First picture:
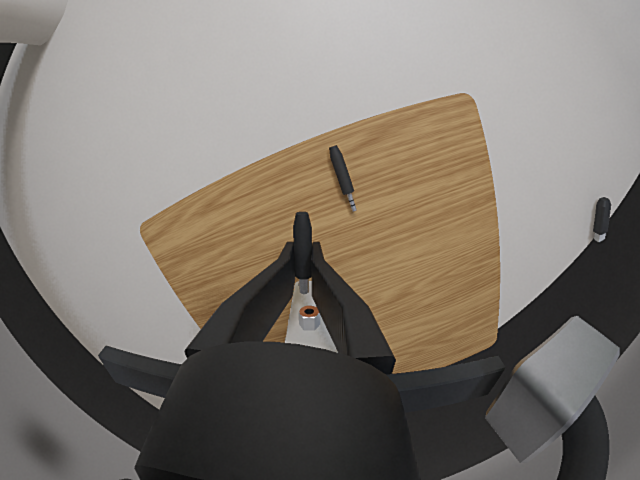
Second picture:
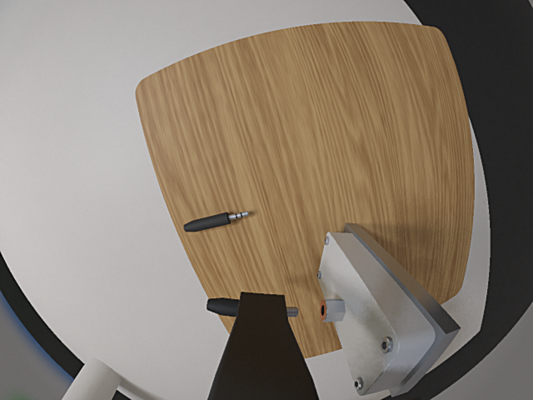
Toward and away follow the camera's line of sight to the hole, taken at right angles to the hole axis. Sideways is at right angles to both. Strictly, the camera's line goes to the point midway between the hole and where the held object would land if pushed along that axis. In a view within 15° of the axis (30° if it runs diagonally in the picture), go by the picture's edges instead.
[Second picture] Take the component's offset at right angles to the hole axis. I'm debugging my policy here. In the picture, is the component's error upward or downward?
Downward
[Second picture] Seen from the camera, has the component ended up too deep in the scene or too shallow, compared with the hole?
Too deep
